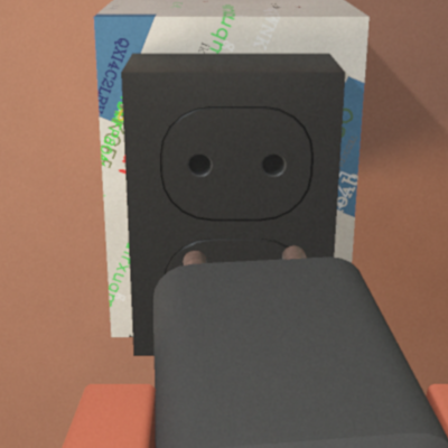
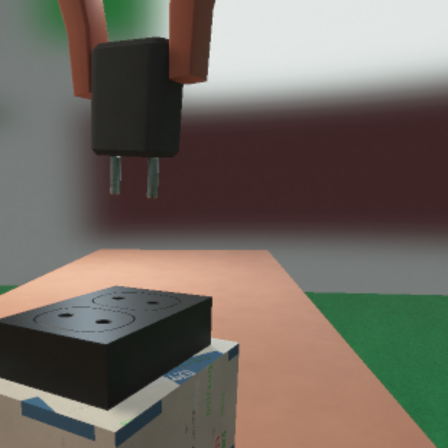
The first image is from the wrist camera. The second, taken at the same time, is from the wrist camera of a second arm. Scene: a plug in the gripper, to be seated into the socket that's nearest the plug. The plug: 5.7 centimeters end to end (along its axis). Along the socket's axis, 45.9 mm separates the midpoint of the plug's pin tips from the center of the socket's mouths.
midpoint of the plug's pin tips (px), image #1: (244, 256)
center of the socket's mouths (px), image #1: (236, 165)
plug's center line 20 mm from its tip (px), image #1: (260, 322)
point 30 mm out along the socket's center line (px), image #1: (241, 215)
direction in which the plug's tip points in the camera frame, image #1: [-0.10, -0.36, 0.93]
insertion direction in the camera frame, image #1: [0.00, -0.30, 0.95]
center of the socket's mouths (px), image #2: (135, 300)
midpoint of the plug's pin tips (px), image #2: (133, 196)
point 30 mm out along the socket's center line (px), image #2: (134, 233)
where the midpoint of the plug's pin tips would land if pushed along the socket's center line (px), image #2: (134, 300)
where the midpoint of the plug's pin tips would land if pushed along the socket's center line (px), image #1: (236, 169)
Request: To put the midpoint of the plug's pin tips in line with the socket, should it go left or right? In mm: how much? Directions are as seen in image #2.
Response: 0.6 mm right
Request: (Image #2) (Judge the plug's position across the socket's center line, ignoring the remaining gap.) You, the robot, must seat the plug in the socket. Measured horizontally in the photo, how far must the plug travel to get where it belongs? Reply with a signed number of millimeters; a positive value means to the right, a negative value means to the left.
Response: +0.6 mm
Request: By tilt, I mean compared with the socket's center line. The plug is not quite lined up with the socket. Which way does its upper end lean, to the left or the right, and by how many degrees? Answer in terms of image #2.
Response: To the right, 2.7°
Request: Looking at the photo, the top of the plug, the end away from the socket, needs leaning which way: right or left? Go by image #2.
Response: left
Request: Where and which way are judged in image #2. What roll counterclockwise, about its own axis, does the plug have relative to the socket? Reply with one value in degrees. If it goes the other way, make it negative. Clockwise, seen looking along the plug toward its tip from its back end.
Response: 0.0
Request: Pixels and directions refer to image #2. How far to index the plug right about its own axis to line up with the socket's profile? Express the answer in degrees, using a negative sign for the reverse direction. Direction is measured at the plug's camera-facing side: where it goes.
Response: 0.0
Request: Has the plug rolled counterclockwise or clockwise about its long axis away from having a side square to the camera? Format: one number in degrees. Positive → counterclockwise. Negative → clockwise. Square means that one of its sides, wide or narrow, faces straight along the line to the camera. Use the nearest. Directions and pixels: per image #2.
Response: -33.4
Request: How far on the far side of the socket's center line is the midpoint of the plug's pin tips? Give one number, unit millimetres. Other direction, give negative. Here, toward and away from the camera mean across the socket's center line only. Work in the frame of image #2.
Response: -0.9
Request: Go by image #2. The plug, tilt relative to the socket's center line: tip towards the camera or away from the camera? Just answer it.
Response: away
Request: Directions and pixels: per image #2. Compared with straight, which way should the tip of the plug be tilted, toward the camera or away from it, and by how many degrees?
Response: Toward the camera, 5.9°
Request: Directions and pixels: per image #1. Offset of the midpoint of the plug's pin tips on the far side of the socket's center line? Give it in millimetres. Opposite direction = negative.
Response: 1.1
